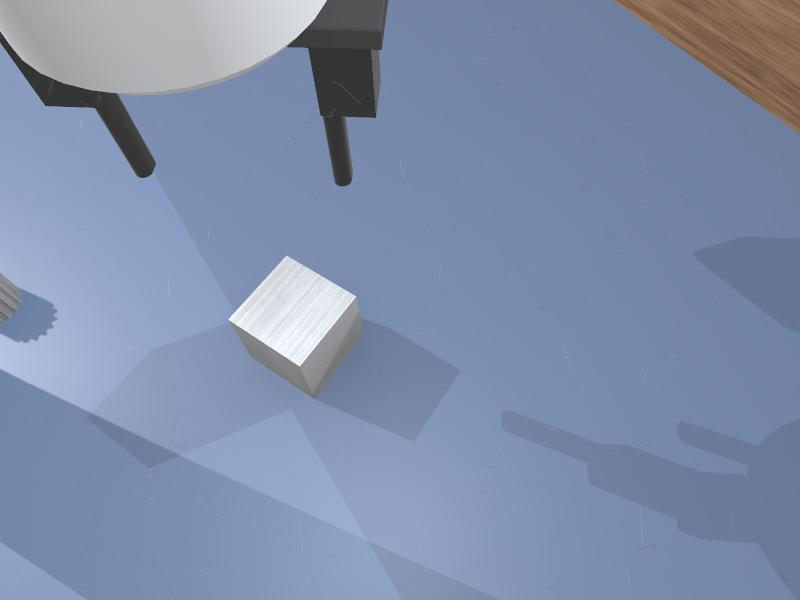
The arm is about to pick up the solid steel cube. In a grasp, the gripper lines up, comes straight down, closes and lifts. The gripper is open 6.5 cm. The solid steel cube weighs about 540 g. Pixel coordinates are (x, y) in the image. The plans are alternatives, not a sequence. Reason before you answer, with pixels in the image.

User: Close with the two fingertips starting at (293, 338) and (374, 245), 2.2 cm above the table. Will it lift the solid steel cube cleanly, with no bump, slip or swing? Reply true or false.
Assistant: Way in: a finger hits the solid steel cube at (273, 320).
Answer: false

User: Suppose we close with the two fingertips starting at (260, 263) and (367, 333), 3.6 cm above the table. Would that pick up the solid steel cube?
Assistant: Way in: clear.
The fingers overlap it by 0.5 cm from their tips.
Width at the pads: 4.1 cm
Once gripped, the pads press on it head-on.
Weight: about 540 g
Center of mass: (300, 328), 1.1 cm horizontally from the middle of where it's gripped
The pads can hold that.
Answer: Yes
